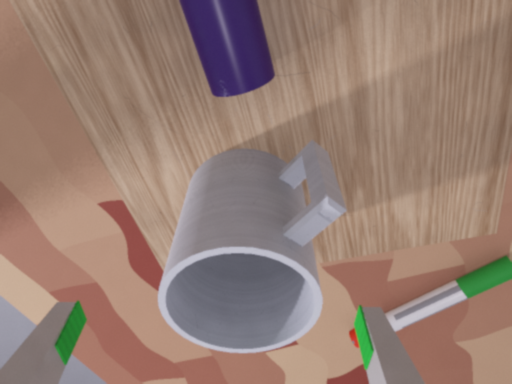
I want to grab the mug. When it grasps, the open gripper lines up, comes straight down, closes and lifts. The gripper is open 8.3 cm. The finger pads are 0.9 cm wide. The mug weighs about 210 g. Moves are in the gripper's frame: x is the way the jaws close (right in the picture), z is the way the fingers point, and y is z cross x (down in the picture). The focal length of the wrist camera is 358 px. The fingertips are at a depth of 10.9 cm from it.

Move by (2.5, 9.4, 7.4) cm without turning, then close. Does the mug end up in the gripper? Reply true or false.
false

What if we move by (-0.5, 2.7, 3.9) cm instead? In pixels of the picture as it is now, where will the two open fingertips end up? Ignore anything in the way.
(124, 274) and (315, 277)

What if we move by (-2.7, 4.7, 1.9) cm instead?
(65, 341) and (261, 344)

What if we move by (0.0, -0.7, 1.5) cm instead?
(97, 257) and (349, 261)

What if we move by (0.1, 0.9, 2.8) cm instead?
(120, 262) and (338, 266)
